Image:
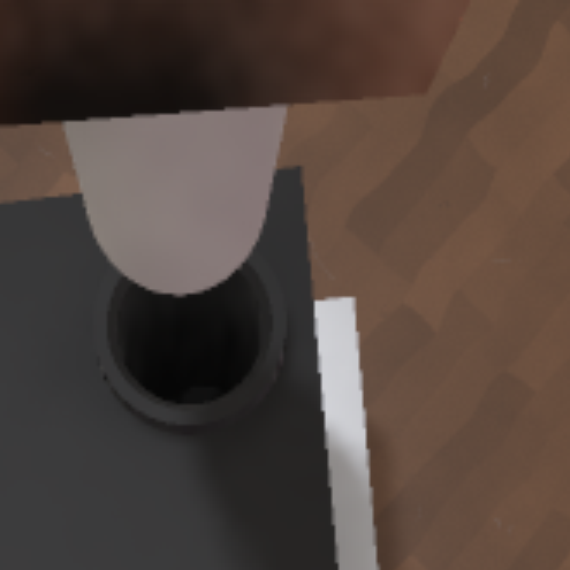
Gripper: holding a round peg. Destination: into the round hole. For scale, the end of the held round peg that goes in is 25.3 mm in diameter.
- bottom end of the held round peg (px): (176, 189)
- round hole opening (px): (189, 324)
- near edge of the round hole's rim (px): (196, 400)
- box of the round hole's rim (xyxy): [115, 247, 263, 401]
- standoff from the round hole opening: 44 mm
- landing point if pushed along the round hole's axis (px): (191, 340)
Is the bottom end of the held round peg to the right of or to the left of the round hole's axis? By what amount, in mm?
0 mm
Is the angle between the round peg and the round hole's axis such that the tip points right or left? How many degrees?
1° left
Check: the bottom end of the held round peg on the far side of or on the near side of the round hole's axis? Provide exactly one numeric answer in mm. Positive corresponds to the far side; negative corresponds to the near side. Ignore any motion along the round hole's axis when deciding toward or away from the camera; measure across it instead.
-3
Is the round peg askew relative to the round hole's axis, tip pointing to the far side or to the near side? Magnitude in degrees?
15° to the far side
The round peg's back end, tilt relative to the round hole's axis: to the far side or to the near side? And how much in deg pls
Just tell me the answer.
15° to the near side
